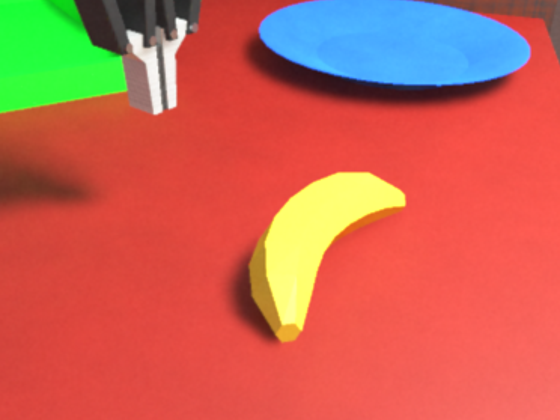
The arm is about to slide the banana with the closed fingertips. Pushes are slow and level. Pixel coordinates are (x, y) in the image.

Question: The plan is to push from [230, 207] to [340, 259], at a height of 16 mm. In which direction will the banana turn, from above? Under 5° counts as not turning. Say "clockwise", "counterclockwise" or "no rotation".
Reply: counterclockwise
